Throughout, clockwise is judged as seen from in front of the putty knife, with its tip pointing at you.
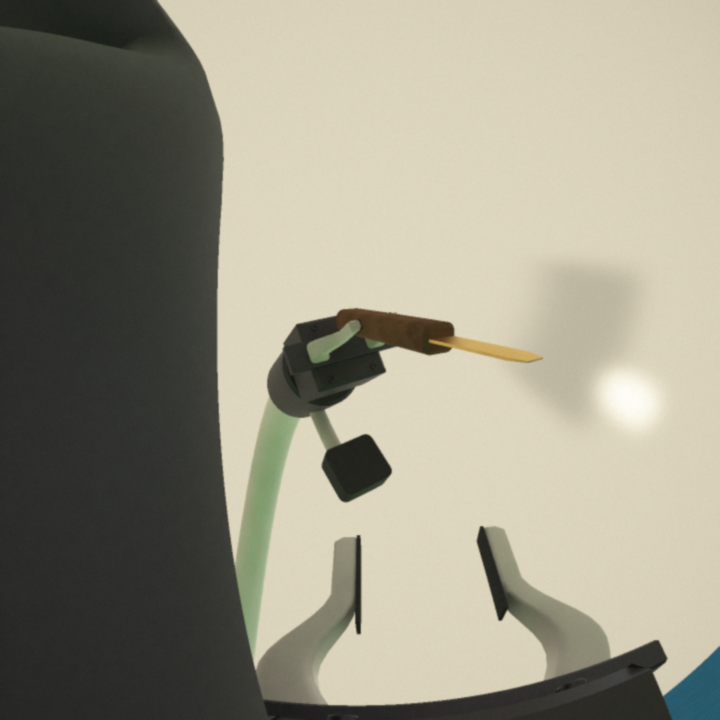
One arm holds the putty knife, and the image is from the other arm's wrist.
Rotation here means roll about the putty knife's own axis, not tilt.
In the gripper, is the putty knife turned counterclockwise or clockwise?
clockwise
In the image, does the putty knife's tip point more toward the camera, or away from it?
toward
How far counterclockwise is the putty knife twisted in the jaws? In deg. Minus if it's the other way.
-5.8
